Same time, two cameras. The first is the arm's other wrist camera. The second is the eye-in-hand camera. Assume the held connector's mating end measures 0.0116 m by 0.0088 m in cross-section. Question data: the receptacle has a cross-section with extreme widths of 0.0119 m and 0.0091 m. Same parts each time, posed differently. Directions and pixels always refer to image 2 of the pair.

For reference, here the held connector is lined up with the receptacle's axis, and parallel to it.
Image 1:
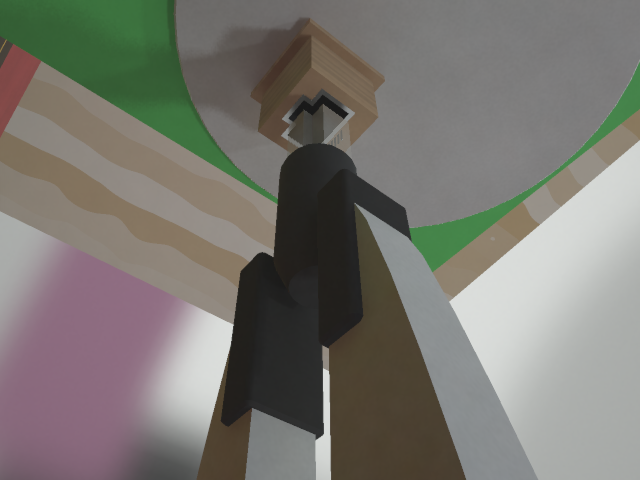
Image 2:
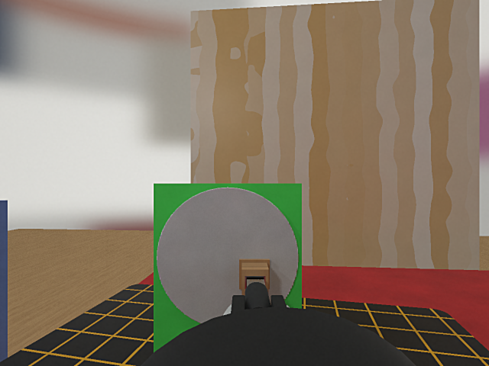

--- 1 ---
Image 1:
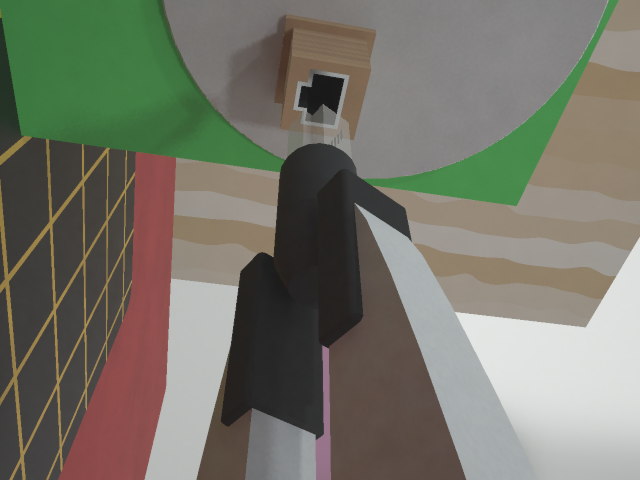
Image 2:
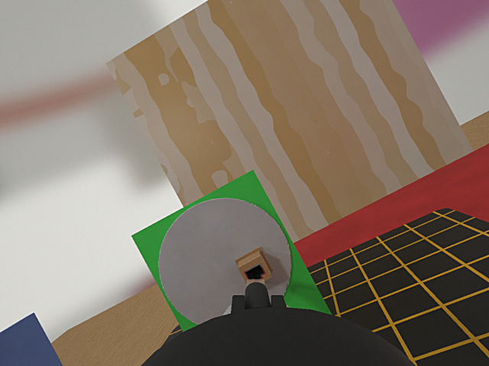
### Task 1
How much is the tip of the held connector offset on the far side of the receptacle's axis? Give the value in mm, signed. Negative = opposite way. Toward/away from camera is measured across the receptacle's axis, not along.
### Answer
2.2

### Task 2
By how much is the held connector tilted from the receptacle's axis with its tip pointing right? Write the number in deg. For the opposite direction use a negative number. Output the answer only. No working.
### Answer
0
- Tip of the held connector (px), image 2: [255, 284]
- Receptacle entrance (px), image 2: [254, 272]
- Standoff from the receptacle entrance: 16.9 mm

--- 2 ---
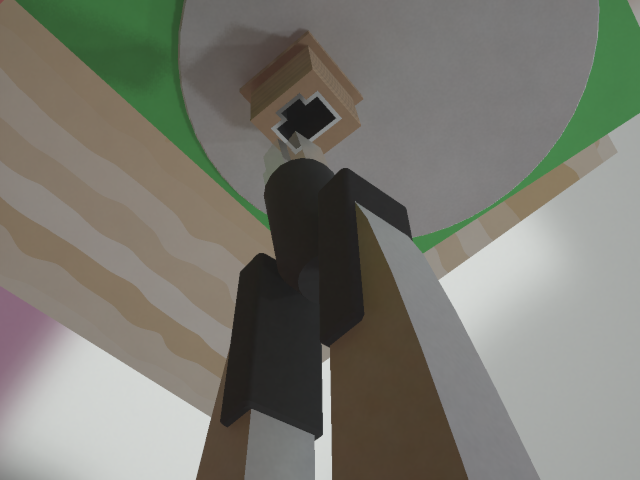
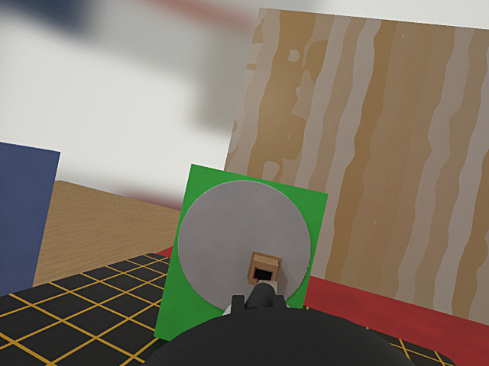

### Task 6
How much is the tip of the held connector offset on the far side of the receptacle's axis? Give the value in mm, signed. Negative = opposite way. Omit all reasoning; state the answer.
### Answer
1.7

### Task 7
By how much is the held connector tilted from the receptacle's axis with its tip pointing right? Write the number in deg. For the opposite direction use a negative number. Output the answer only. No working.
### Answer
7
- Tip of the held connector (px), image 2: [268, 285]
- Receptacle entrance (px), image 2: [263, 275]
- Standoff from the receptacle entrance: 14.1 mm

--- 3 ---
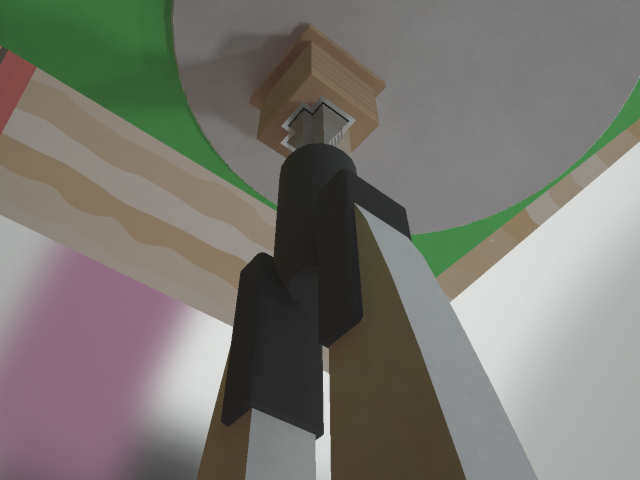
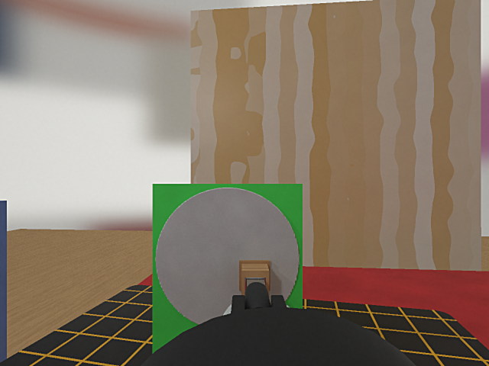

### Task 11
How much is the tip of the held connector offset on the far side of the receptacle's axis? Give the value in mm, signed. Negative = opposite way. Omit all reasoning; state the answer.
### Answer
0.0

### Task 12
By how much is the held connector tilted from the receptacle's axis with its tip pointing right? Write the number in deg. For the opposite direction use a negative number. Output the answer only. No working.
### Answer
0
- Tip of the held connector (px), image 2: [255, 284]
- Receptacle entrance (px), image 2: [255, 284]
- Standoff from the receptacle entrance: 0.3 mm

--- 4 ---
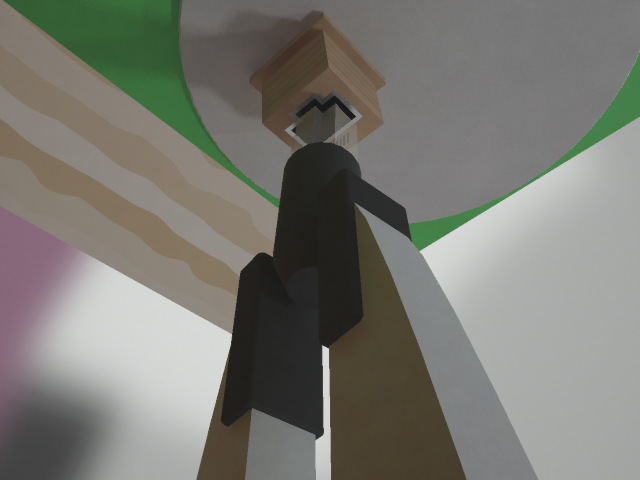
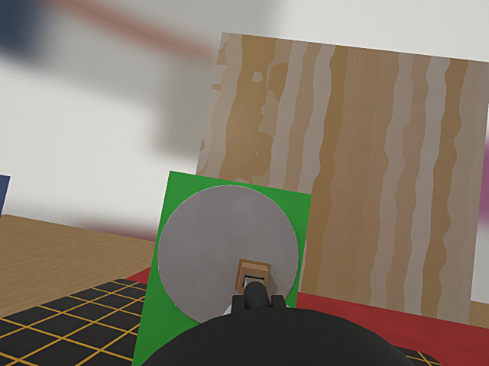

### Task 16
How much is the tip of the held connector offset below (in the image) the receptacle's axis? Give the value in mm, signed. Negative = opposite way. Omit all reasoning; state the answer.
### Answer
0.0

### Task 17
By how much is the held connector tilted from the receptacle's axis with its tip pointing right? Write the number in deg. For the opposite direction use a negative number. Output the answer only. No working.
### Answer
-1
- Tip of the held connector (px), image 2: [253, 283]
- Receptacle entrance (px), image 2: [253, 282]
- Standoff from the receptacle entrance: 2.6 mm
